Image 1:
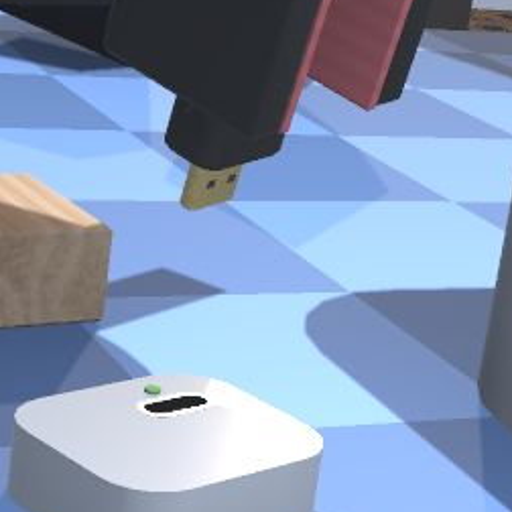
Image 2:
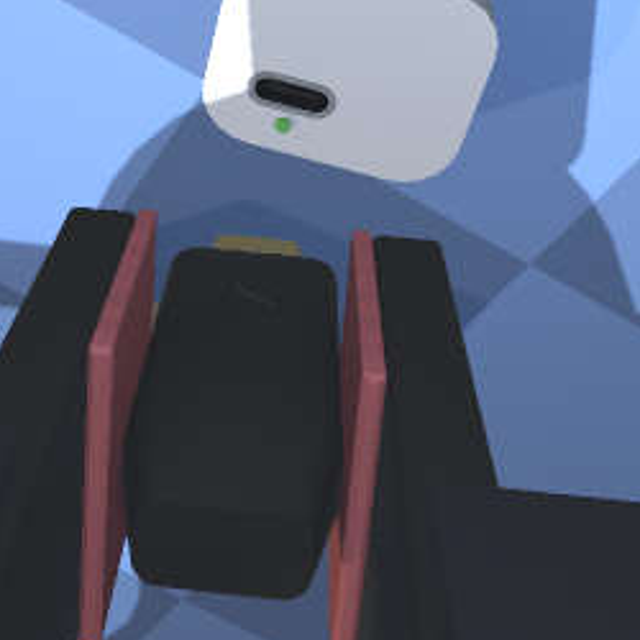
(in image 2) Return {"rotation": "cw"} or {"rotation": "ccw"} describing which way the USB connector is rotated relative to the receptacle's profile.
{"rotation": "ccw"}
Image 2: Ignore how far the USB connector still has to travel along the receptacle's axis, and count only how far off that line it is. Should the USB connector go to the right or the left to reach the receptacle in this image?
The right
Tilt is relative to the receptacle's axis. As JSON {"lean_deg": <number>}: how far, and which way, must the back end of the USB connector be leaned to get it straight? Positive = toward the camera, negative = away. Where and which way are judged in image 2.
{"lean_deg": -13}
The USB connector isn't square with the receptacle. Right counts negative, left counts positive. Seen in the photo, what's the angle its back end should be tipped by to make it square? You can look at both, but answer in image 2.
2°
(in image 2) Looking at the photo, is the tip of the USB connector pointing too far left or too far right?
It's pointing too far left.
